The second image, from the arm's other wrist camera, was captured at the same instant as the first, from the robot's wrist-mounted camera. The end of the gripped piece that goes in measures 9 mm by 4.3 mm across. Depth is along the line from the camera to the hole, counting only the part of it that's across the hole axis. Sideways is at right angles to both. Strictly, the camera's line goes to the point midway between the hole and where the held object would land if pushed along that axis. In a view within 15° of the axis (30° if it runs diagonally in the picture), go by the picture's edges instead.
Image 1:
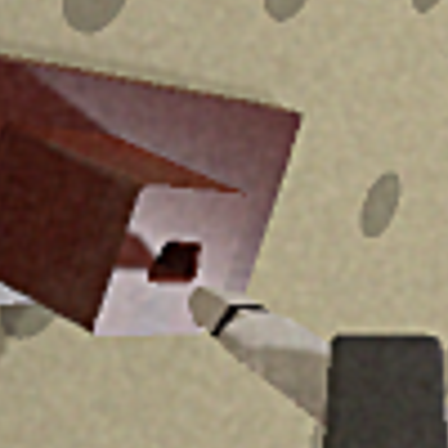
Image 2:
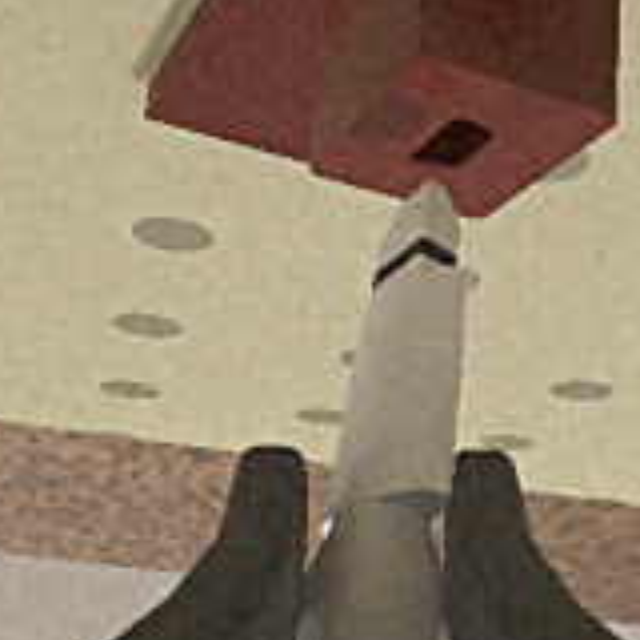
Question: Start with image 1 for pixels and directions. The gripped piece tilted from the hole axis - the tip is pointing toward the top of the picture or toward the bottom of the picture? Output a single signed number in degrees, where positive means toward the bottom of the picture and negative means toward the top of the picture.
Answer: -6.4
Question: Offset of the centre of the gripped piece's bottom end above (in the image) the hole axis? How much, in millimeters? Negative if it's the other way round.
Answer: -2.1
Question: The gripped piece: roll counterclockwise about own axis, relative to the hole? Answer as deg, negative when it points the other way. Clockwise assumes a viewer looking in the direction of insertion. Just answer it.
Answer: -1.1
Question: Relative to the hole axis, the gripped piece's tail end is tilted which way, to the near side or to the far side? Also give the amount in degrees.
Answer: Near side, 1.7°
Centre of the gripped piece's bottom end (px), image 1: (201, 294)
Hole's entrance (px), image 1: (177, 262)
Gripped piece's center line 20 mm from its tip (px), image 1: (317, 374)
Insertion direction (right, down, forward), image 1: [-0.81, -0.22, 0.54]
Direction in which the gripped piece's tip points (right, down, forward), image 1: [-0.75, -0.30, 0.59]
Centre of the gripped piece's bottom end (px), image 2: (427, 194)
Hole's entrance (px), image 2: (455, 148)
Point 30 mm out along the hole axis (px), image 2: (435, 478)
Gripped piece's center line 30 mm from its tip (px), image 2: (381, 521)
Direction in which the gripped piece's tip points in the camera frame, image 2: [0.14, -0.94, 0.32]
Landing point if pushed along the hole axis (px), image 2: (431, 142)
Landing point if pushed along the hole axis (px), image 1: (172, 279)
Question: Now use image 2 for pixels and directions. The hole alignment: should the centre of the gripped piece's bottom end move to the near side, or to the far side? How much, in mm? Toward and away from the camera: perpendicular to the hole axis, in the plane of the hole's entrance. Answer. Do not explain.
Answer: Far side, 0.8 mm
